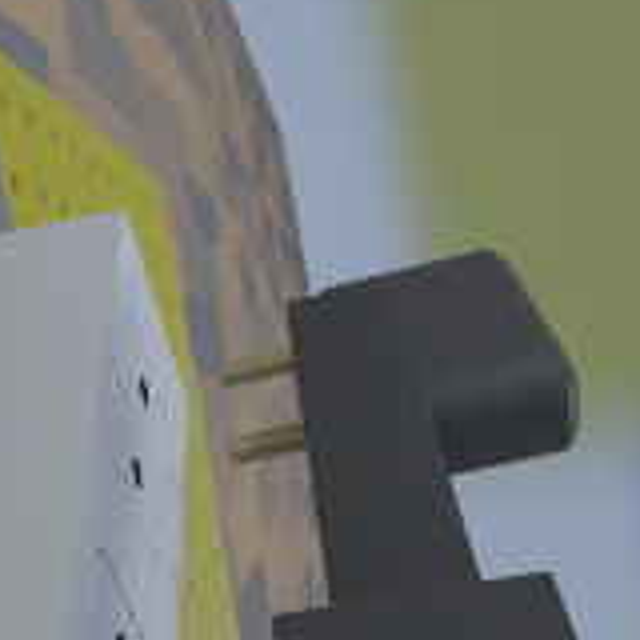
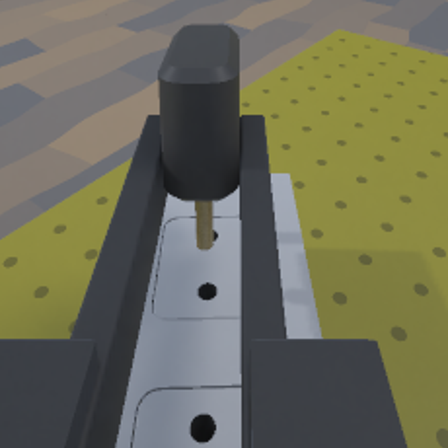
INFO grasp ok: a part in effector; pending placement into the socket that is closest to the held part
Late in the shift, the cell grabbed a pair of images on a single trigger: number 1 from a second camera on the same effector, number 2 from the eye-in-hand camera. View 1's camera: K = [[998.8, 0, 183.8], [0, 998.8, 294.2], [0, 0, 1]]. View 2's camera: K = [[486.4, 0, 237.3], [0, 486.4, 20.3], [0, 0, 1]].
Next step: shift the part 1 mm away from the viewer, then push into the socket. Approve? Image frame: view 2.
No. That move goes the wrong way. Tilt the part's tail end 5.2° toward the viewer, pivoting on its tip. Shift the part 1 mm toward the viewer. Then slide it straight in.

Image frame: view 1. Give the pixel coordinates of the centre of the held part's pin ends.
x=223, y=413

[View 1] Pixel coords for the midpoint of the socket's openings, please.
x=141, y=430

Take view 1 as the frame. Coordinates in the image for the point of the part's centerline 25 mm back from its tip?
x=375, y=377

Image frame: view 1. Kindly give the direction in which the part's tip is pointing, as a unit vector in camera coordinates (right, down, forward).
[-0.97, 0.24, 0.09]

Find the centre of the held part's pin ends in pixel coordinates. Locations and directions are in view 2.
x=207, y=220

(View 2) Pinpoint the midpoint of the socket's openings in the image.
x=208, y=261

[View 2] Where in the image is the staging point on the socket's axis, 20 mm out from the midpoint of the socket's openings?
x=206, y=204

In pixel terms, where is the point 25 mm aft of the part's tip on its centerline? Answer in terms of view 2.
x=205, y=138

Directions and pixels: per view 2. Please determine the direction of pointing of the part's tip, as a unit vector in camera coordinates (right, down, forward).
[0.01, 0.96, 0.27]

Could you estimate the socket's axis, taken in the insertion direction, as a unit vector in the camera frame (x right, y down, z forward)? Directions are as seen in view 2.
[0.00, 0.94, 0.35]

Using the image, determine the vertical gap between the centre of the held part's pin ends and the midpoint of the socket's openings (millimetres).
14

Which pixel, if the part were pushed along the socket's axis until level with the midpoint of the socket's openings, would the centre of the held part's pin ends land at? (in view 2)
x=208, y=259

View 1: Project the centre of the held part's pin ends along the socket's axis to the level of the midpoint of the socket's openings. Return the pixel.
x=141, y=426

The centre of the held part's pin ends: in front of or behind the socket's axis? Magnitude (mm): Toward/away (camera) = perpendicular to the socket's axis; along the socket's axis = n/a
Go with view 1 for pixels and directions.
1 mm behind
